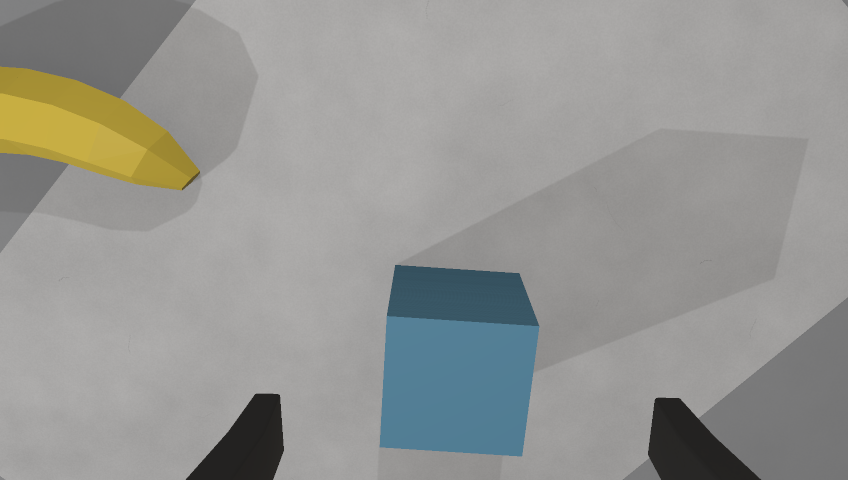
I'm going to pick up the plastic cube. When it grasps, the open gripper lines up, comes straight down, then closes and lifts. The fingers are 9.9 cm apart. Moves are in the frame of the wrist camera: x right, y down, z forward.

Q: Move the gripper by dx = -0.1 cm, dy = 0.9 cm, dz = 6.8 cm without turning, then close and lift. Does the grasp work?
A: Yes

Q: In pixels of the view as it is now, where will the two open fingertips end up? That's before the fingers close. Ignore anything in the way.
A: (318, 394) and (582, 396)

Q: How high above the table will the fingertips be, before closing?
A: 5.2 cm

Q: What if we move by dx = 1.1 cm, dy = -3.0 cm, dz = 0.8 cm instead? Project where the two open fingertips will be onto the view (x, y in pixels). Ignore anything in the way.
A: (325, 310) and (678, 313)

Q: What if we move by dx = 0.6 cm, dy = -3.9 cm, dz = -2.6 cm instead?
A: (280, 285) and (718, 288)

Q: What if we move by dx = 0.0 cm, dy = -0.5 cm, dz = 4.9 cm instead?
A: (313, 367) and (600, 370)

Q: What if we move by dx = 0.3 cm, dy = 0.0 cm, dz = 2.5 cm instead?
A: (309, 400) and (632, 403)

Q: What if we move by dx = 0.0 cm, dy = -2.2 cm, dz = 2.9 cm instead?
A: (302, 326) and (618, 329)
